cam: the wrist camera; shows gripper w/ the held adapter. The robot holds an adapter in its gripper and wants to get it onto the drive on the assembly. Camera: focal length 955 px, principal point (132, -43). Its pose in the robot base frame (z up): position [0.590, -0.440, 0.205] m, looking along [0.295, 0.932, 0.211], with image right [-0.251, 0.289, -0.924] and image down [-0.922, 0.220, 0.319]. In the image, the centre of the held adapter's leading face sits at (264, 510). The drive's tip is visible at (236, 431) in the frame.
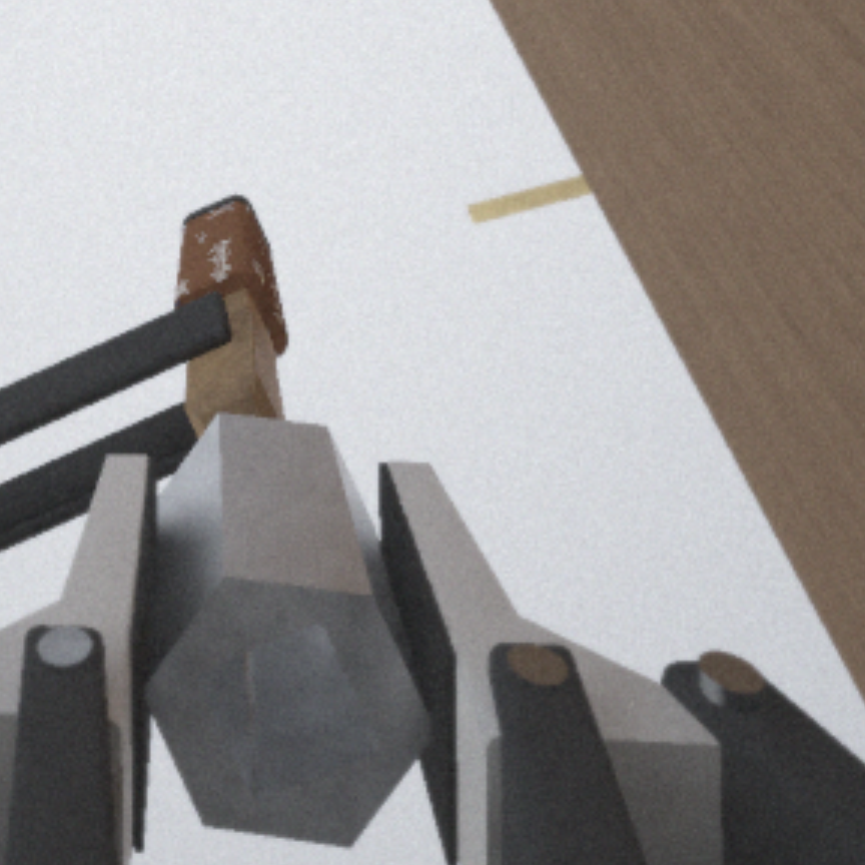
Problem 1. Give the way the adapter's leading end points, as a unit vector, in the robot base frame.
[0.28, 0.95, 0.14]
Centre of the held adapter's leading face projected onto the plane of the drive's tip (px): (255, 422)
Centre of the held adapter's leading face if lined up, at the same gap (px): (241, 521)
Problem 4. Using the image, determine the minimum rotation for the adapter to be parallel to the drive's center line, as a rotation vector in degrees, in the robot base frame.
[0, 0, 1]
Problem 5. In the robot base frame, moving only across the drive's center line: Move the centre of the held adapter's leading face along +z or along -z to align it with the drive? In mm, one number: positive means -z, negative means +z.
-3
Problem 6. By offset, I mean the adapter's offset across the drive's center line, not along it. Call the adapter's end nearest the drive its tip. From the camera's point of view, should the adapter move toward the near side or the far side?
Toward the far side.
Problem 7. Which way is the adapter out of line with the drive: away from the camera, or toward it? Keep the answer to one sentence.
It is out of line toward the camera.
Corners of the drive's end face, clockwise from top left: (191, 412), (253, 386), (282, 449), (219, 475)
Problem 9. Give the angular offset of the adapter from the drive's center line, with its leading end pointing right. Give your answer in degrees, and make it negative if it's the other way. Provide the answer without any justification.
-1
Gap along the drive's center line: 24 mm
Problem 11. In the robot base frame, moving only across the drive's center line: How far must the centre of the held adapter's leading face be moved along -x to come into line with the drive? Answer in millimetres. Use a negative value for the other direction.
1
